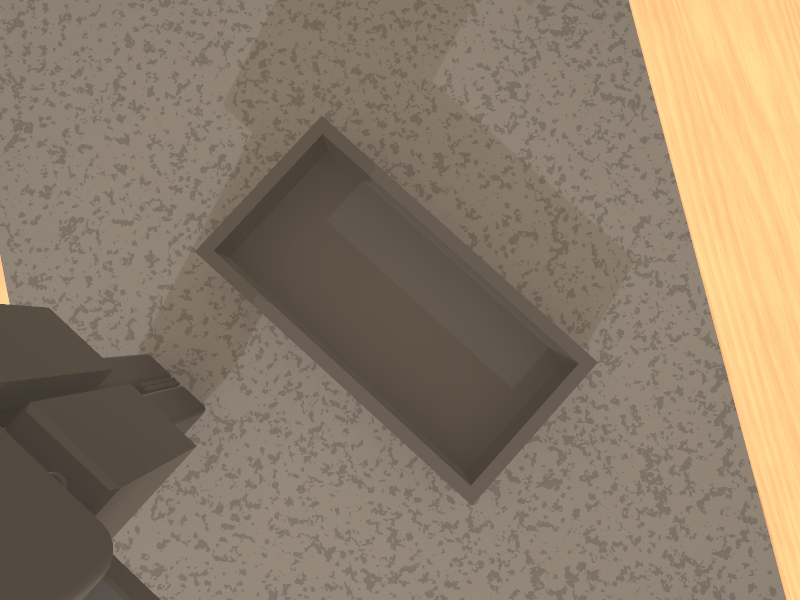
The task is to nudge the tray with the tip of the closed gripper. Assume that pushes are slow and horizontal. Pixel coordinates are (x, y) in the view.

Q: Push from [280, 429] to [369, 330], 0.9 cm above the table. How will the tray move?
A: It slides along with almost no turn.
